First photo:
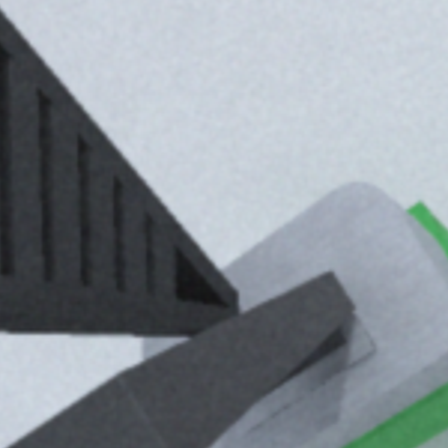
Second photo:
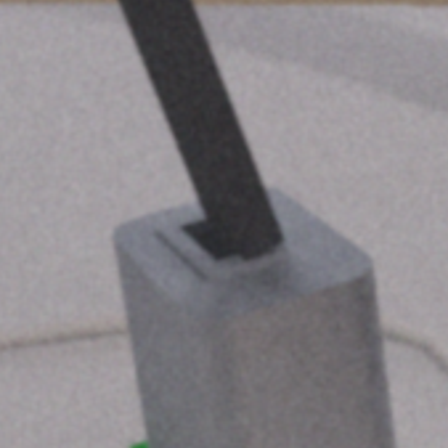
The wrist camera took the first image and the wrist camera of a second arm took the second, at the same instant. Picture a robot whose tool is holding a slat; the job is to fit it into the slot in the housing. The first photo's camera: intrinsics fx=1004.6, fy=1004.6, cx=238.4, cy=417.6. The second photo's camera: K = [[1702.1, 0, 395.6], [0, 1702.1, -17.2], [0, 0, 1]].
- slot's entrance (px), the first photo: (285, 352)
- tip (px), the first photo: (297, 319)
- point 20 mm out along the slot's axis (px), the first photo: (240, 346)
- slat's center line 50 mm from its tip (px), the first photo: (216, 374)
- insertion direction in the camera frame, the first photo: [0.34, -0.02, 0.94]
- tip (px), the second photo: (246, 234)
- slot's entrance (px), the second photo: (219, 236)
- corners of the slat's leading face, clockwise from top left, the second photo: (209, 227), (247, 207), (286, 241), (246, 263)
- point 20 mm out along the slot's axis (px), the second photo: (201, 117)
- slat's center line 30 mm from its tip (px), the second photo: (180, 67)
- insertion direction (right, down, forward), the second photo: [0.11, 0.96, 0.26]
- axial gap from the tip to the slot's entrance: 1.0 mm
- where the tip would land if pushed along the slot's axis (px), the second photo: (247, 240)
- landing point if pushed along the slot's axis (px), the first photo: (299, 319)
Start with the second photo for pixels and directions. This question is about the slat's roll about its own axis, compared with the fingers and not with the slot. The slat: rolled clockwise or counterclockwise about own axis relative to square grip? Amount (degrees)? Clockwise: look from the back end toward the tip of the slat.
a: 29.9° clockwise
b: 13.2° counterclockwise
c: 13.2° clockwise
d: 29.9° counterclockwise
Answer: d
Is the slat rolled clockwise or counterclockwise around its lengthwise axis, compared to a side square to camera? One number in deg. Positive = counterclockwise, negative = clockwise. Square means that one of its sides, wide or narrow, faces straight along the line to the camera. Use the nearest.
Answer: 12.1
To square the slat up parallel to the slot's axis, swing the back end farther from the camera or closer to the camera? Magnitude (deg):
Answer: farther, 4.4°
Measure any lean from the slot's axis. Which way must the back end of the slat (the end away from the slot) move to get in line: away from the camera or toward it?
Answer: Away from the camera
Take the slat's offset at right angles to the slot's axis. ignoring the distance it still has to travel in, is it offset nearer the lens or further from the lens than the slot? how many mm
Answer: nearer the lens, 3.2 mm
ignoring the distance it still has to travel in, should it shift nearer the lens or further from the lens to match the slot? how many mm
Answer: further from the lens, 3.2 mm
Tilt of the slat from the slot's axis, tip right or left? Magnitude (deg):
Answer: right, 11.9°
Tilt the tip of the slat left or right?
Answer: Left
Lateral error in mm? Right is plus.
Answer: 4.2 mm
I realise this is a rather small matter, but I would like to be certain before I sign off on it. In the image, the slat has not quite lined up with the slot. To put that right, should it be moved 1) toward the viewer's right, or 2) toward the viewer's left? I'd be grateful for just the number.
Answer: 2
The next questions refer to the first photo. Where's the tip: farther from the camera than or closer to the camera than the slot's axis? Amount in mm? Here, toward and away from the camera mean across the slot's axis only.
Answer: closer, 1.1 mm
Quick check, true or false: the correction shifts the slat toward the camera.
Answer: False
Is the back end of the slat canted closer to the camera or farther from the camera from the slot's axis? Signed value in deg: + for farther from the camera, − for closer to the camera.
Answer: -9.0
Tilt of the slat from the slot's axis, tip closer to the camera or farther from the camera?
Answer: farther
